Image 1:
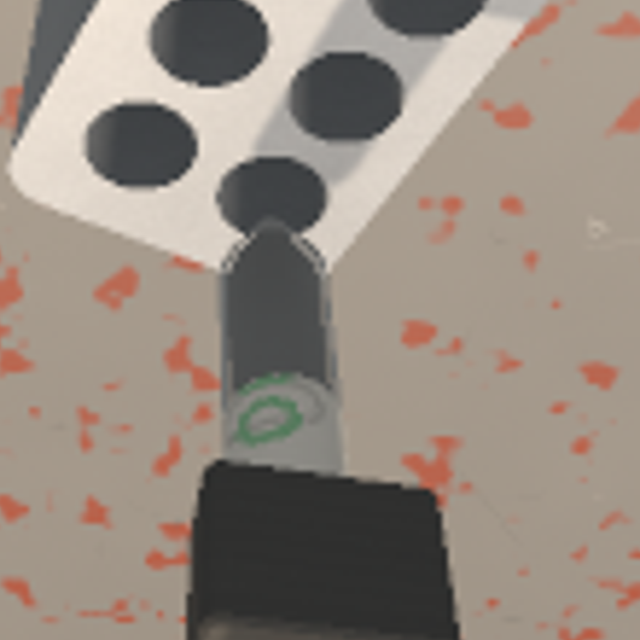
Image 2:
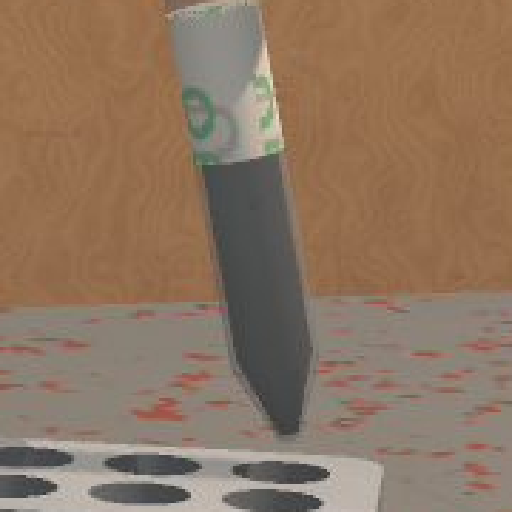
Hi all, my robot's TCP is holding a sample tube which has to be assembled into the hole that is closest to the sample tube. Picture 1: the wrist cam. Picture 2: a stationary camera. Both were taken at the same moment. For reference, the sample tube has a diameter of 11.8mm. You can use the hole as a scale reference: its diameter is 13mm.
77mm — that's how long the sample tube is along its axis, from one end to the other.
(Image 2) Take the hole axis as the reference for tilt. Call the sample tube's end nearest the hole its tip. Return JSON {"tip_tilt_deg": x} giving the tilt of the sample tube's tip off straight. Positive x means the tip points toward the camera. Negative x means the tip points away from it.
{"tip_tilt_deg": -4}

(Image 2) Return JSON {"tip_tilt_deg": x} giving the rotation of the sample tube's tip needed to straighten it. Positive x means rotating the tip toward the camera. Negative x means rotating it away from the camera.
{"tip_tilt_deg": 4}

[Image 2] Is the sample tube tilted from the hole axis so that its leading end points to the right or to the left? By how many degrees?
Right, 12°

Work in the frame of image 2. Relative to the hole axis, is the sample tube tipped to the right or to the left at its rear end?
Left

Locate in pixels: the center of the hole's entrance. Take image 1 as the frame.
[272, 198]

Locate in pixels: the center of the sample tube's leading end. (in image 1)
[270, 229]

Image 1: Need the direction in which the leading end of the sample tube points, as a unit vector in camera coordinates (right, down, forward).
[-0.07, -0.70, 0.71]

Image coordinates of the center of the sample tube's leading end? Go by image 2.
[289, 438]

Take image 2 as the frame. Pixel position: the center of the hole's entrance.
[281, 472]

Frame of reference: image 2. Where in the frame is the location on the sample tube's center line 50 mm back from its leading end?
[223, 67]

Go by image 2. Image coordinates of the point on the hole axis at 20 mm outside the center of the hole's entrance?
[287, 321]

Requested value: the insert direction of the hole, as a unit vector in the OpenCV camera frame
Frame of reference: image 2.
[-0.04, 1.00, 0.09]

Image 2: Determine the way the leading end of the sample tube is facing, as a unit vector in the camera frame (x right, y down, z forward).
[0.17, 0.97, 0.14]

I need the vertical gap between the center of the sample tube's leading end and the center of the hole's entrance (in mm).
4.4 mm

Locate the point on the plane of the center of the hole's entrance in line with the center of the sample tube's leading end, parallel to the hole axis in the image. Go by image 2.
[288, 472]

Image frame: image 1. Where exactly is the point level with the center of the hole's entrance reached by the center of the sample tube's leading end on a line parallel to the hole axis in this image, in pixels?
[270, 204]

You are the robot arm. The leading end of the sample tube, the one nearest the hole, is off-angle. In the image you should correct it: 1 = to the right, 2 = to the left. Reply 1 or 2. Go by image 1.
1

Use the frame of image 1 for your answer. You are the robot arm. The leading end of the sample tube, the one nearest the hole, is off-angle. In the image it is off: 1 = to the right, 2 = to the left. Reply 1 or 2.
2

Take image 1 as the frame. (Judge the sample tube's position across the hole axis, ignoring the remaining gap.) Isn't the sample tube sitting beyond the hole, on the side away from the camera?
Yes
